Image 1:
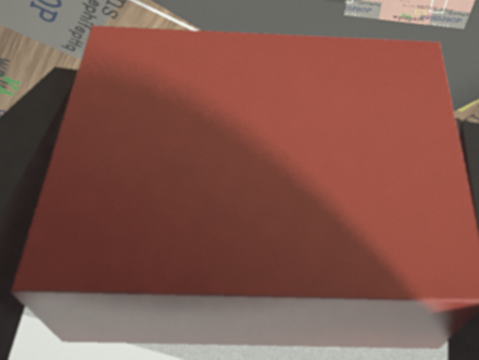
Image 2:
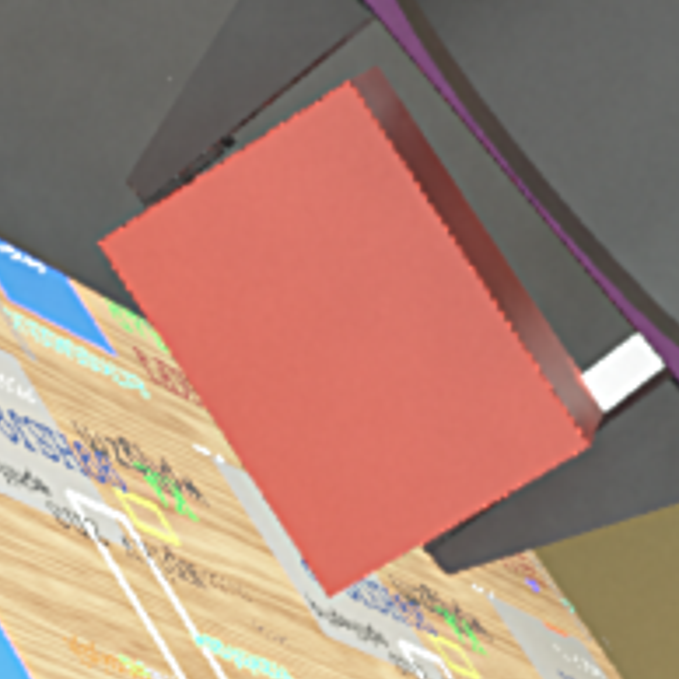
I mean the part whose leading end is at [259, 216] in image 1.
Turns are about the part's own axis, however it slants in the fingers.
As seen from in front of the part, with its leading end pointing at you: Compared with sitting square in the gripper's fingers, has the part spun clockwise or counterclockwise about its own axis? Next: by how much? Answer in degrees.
Clockwise, 6.2°
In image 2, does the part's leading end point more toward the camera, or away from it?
Toward
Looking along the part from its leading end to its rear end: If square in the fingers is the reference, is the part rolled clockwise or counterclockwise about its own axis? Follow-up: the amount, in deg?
Clockwise, 6.2°
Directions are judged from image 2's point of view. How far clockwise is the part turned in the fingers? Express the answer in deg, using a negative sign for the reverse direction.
6.2
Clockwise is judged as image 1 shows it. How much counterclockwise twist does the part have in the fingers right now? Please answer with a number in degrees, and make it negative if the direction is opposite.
6.2
